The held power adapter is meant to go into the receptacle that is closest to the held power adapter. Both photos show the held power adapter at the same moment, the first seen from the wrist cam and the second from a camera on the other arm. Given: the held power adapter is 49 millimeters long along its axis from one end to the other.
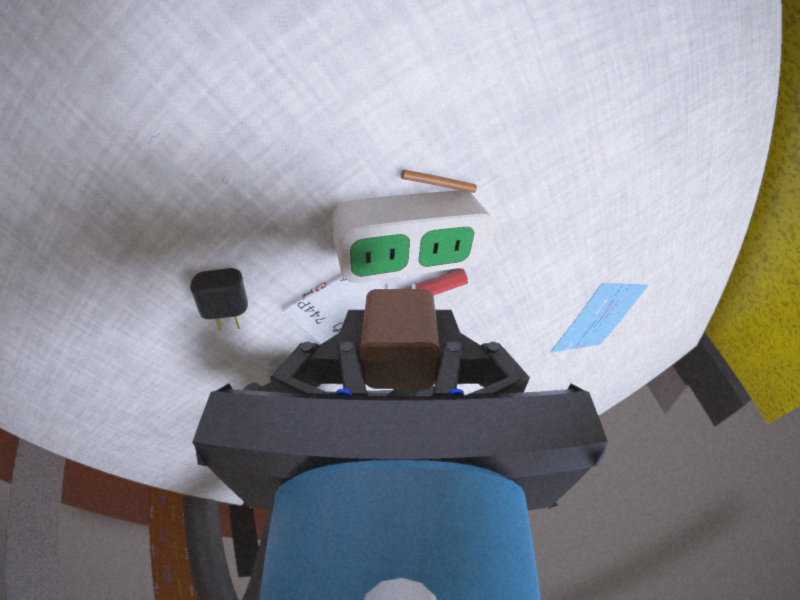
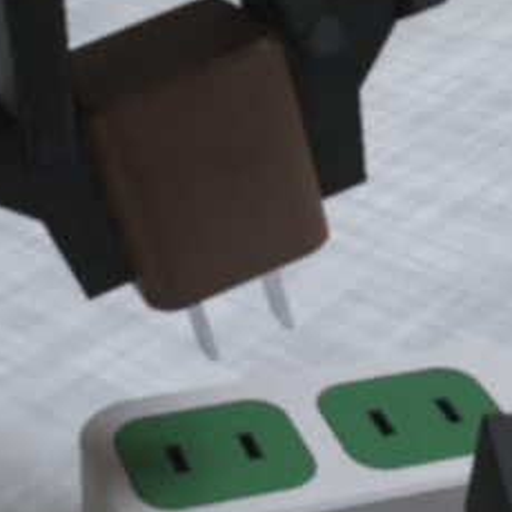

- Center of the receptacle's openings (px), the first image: [380, 255]
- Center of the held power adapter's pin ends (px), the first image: [400, 288]
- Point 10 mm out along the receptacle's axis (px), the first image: [385, 268]
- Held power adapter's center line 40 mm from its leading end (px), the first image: [400, 352]
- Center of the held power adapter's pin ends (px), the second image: [246, 337]
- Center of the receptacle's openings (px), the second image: [213, 452]
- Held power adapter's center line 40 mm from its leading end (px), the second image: [174, 105]
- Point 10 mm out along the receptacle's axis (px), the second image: [215, 404]
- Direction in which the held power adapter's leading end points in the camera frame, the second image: [0.28, 0.79, 0.54]
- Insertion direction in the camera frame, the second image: [-0.02, 0.81, 0.58]
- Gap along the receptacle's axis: 24 mm
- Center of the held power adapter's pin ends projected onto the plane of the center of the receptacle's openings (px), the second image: [239, 455]
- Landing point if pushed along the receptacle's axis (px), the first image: [387, 258]
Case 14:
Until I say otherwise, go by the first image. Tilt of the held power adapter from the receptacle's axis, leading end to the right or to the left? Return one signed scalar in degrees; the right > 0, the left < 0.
13
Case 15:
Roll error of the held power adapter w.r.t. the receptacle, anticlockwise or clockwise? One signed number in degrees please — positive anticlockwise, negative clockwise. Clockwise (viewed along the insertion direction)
2
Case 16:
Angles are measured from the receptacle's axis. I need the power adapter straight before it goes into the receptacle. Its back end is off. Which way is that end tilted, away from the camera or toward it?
Toward the camera.
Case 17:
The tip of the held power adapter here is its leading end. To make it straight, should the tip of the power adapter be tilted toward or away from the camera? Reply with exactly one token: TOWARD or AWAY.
TOWARD
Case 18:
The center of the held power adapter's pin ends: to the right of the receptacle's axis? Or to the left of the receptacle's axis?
Right
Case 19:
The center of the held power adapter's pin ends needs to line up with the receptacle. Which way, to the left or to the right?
Left
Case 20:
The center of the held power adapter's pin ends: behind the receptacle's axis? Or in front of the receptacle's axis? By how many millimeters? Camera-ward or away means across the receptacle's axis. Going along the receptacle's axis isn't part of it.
Behind, 3 mm
